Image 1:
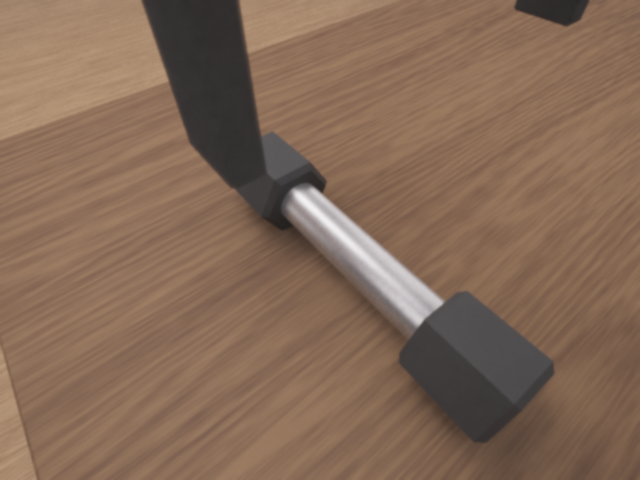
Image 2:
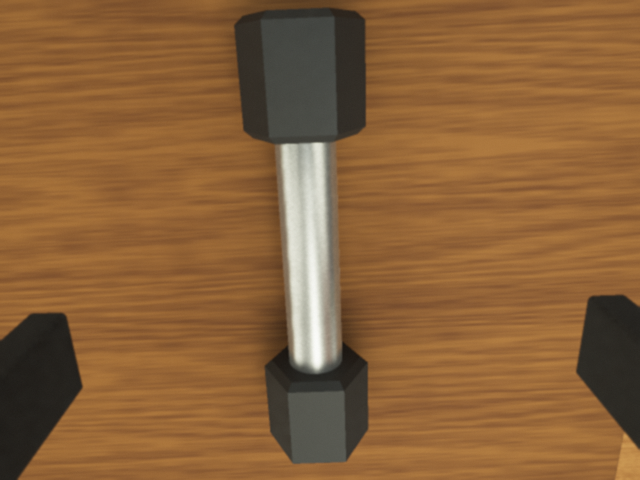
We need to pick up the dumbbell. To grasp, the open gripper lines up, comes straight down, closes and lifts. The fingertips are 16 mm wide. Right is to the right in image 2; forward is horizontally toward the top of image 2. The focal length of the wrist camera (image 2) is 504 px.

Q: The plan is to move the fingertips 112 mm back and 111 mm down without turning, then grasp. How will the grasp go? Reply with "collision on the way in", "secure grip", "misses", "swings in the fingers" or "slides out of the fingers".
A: swings in the fingers
